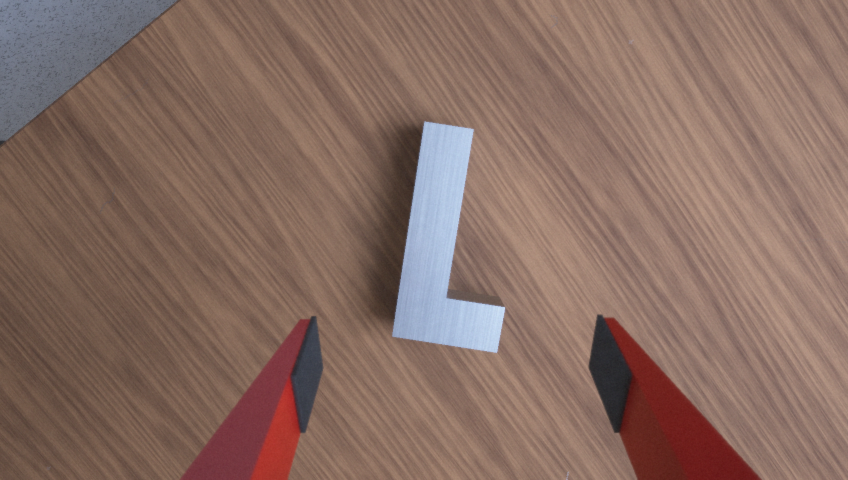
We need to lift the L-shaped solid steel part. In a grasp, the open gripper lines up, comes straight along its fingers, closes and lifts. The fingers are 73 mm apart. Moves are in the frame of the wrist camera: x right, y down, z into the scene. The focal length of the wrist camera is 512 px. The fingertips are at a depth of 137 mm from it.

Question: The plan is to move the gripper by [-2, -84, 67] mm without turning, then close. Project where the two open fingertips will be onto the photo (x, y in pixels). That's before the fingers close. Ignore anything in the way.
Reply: [348, 98] and [531, 95]

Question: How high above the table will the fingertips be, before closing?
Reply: 24 mm

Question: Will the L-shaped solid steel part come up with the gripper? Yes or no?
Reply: No

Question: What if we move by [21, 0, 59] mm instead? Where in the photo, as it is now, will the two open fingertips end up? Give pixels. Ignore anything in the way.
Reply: [405, 311] and [596, 310]

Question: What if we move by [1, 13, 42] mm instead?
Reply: [346, 354] and [554, 353]
